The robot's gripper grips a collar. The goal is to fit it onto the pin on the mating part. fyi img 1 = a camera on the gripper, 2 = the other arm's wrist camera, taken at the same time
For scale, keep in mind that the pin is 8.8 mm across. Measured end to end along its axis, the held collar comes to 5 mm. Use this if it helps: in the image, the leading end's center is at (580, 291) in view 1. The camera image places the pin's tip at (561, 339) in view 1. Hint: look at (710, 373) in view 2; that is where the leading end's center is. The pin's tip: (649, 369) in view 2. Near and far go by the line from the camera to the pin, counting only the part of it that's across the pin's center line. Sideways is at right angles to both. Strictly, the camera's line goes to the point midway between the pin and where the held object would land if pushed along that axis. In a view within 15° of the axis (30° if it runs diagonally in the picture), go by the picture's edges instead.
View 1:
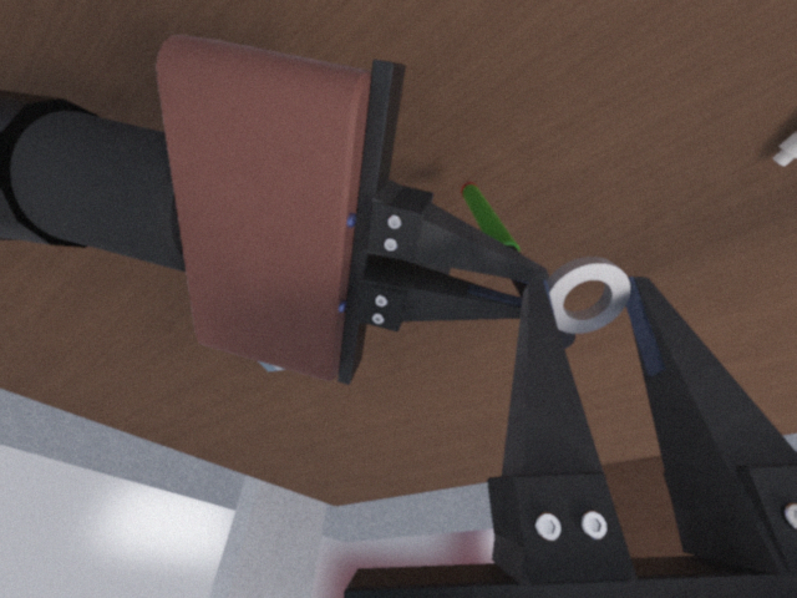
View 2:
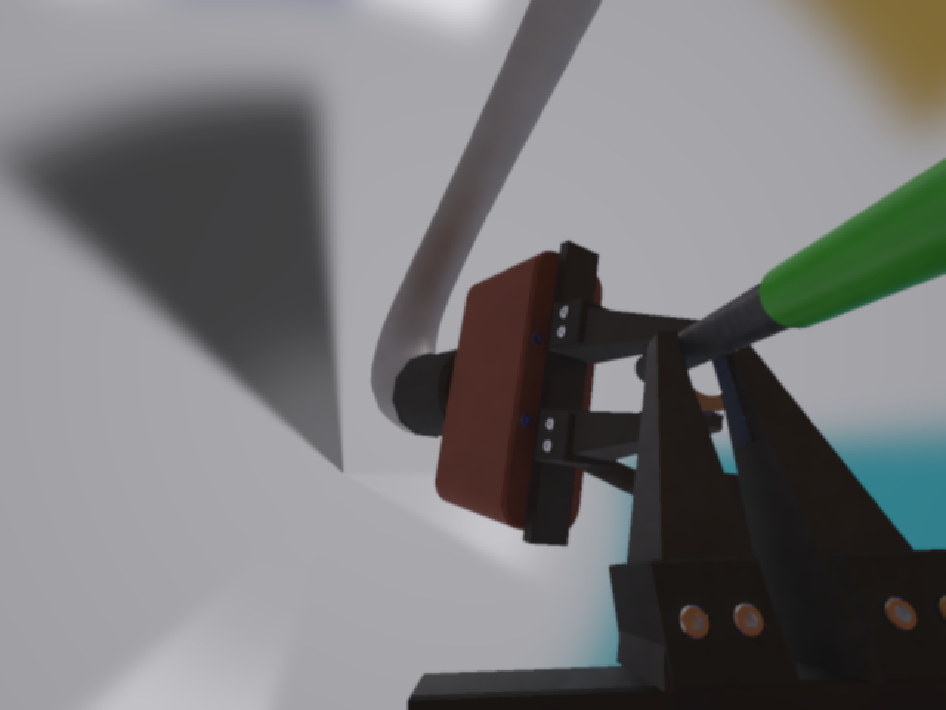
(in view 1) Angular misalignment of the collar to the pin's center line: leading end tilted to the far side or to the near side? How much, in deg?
0°
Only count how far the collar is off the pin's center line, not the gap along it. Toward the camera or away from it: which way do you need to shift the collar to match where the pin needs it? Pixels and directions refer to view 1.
Away
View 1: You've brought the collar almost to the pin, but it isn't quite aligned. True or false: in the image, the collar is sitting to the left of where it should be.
False
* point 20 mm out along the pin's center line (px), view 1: (590, 387)
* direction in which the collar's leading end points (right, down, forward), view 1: [-0.02, -0.53, 0.85]
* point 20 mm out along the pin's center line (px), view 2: (627, 380)
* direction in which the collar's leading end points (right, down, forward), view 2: [-0.02, -0.22, -0.98]
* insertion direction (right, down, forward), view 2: [-0.02, -0.22, -0.98]
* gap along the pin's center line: 1.0 mm
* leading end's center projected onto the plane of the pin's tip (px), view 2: (711, 372)
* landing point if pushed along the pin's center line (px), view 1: (578, 290)
